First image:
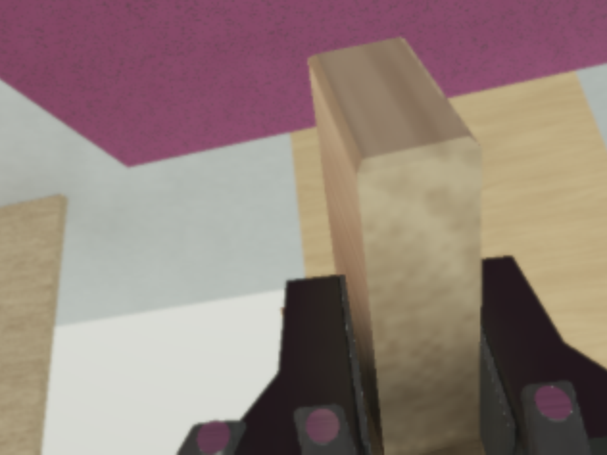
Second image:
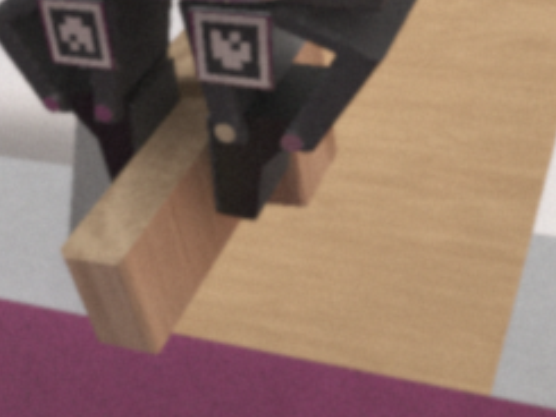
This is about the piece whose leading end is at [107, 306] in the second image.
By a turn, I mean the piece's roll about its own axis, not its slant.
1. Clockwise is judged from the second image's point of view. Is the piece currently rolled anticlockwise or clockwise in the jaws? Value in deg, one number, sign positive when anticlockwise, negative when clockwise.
8

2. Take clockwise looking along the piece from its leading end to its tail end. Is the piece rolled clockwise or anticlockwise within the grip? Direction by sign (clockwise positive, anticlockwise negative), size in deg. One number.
-8

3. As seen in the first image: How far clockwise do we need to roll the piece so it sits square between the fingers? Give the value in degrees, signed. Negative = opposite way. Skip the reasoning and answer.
8
